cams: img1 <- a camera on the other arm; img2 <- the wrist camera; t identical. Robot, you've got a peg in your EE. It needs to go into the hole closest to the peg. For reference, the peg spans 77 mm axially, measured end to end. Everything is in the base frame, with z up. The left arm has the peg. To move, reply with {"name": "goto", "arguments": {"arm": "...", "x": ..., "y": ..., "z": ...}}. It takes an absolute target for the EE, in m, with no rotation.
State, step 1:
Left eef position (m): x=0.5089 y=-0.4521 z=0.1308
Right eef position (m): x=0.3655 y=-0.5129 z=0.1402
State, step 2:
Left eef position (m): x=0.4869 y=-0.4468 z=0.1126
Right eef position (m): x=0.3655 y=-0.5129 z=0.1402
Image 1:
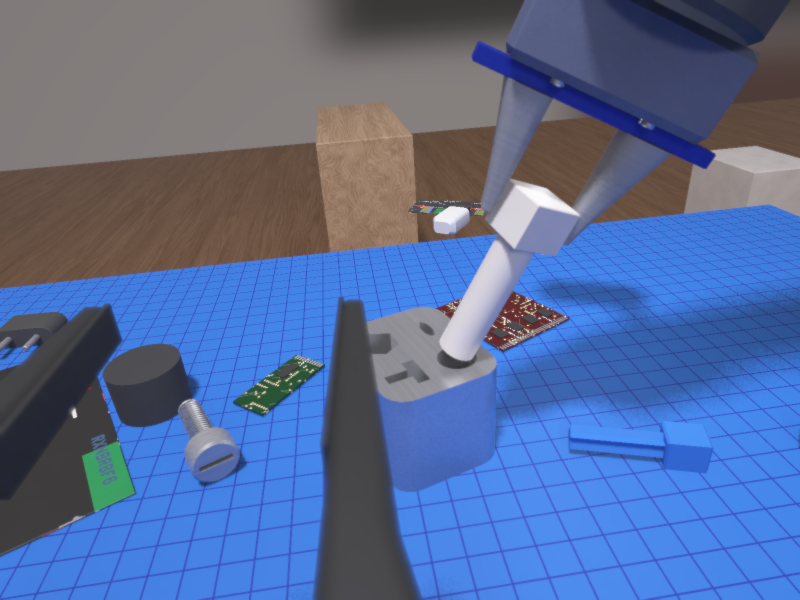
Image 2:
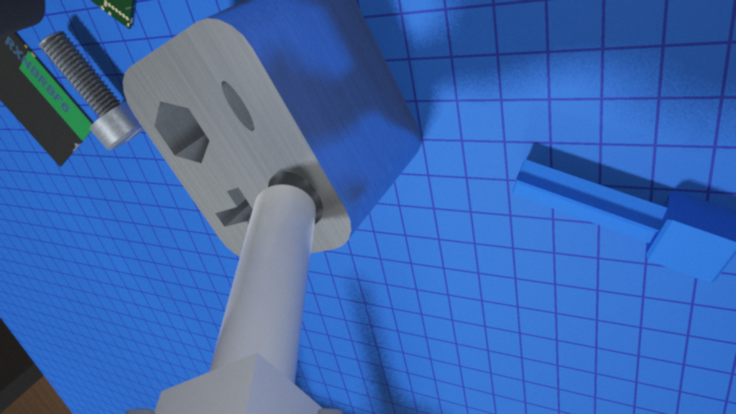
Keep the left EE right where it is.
{"name": "goto", "arguments": {"arm": "left", "x": 0.4869, "y": -0.4468, "z": 0.1126}}

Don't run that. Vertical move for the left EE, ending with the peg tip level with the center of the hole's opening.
{"name": "goto", "arguments": {"arm": "left", "x": 0.4869, "y": -0.4468, "z": 0.1076}}
